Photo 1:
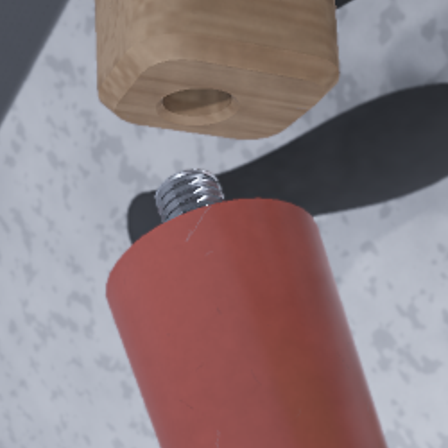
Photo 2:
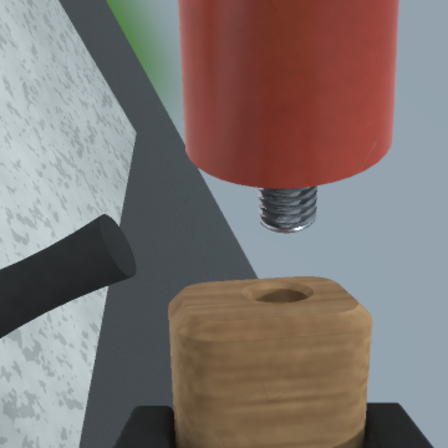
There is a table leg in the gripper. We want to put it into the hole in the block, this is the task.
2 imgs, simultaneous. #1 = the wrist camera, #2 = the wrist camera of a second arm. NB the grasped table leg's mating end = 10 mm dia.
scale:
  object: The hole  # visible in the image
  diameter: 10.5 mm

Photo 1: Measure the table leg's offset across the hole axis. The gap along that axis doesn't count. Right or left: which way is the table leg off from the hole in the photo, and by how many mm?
Left, 2.3 mm
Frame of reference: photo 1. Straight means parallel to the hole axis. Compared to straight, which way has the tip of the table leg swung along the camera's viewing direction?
Away from the camera
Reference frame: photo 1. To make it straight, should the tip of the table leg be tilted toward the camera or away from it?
The tip should be tilted 16° toward the camera.
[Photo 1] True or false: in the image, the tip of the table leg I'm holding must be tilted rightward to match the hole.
True
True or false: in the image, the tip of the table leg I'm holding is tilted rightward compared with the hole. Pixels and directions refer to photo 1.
False
